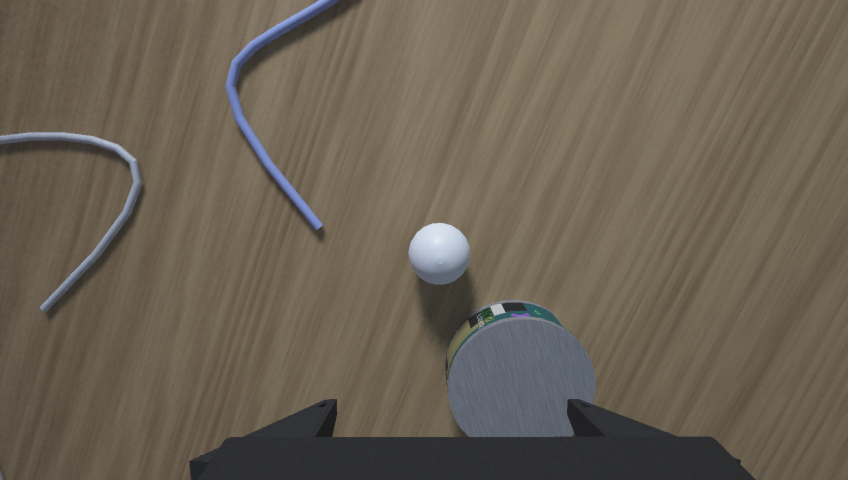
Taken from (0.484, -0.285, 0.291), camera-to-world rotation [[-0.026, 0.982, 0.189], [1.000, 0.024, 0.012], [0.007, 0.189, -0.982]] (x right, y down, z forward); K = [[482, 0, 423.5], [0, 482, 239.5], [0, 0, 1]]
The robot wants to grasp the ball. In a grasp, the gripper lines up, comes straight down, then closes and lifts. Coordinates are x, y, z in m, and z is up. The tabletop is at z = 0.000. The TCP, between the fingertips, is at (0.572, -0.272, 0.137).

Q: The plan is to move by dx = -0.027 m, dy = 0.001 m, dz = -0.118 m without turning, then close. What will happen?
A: It's held firmly, and lifts cleanly.

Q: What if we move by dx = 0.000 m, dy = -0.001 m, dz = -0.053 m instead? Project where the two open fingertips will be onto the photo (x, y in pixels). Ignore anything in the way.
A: (354, 345) and (530, 345)

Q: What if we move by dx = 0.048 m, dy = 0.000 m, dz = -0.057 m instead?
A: (358, 436) and (523, 436)

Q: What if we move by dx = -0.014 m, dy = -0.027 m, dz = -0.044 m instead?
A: (291, 320) and (477, 320)

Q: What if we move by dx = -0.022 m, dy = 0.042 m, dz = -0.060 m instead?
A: (449, 295) and (622, 295)
